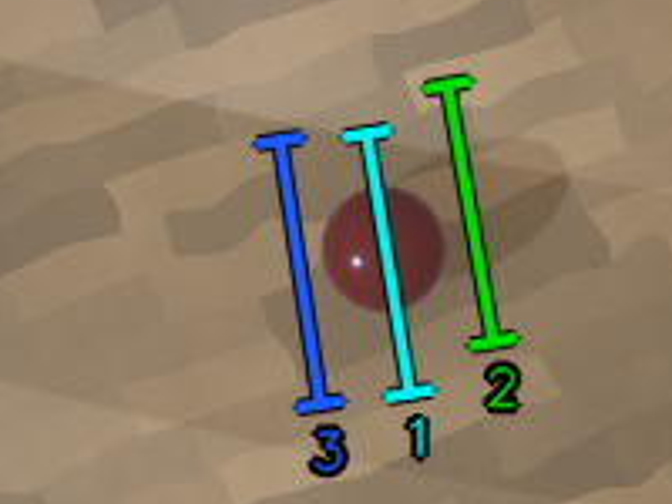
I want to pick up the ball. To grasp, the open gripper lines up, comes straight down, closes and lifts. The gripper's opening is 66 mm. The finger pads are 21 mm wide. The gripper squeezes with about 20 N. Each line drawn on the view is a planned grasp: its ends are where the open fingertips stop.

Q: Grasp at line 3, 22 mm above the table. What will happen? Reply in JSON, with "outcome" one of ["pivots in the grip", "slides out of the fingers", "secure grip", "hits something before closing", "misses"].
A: {"outcome": "slides out of the fingers"}
